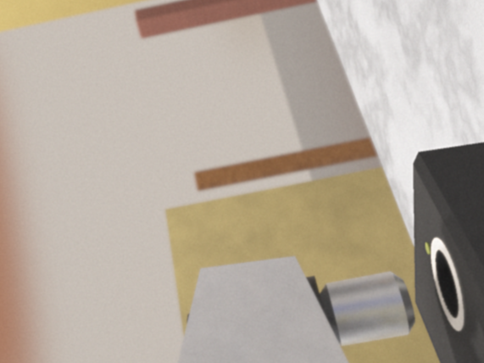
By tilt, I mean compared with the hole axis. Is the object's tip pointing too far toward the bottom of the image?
No
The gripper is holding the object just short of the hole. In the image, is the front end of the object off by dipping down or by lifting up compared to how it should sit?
up
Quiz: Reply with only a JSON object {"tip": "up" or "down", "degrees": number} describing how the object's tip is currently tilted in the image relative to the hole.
{"tip": "up", "degrees": 3}
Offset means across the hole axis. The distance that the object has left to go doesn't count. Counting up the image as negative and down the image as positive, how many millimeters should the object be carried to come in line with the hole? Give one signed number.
-2.0 mm
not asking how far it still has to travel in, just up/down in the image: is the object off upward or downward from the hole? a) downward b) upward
a
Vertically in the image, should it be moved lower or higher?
Higher
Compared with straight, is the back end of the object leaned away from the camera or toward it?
Away from the camera
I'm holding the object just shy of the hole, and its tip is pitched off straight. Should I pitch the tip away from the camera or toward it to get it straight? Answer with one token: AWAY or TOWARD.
AWAY
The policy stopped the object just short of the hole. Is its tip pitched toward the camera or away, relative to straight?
Its tip is pitched toward the camera.
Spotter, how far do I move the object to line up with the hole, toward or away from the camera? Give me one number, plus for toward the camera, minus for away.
+4.4 mm
